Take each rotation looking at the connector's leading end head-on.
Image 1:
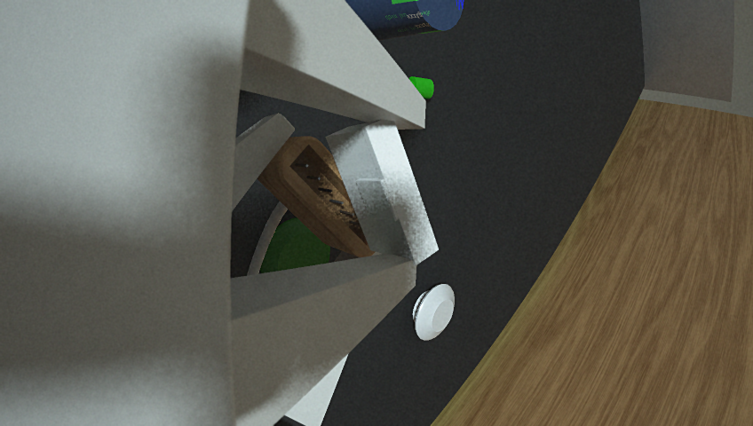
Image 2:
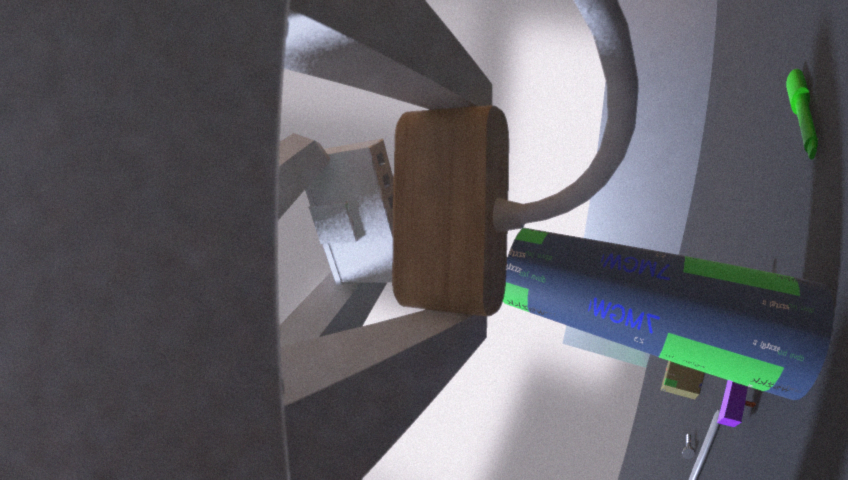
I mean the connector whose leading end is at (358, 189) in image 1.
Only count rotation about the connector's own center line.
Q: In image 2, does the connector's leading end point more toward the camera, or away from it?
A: toward

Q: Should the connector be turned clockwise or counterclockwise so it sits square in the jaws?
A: counterclockwise
